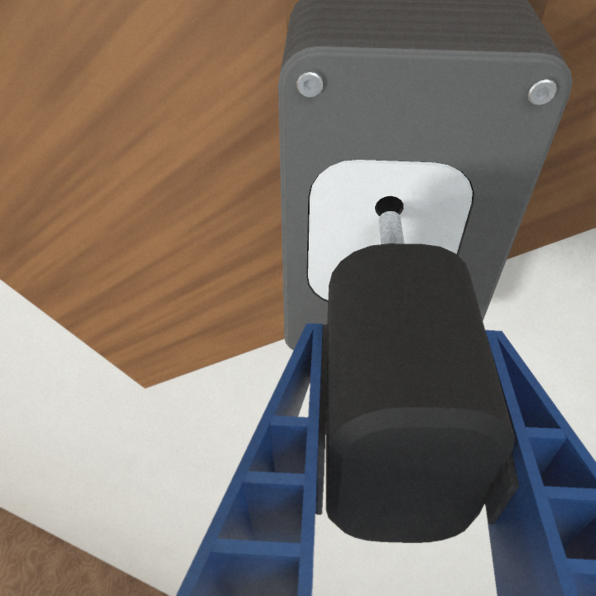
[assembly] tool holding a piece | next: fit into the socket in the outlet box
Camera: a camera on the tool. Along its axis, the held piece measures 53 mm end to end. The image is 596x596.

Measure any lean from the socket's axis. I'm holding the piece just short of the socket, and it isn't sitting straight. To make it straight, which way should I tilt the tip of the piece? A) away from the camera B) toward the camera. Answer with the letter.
B
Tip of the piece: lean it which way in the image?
Right
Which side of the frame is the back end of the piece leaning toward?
Right
